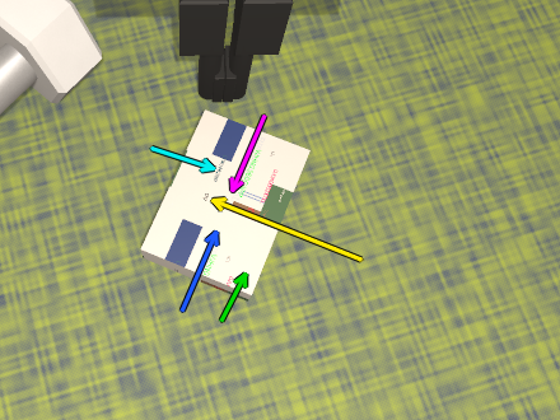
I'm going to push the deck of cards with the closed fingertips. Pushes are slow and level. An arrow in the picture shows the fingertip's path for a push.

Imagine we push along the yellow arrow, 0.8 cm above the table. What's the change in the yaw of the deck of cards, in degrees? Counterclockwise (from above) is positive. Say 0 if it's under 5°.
0
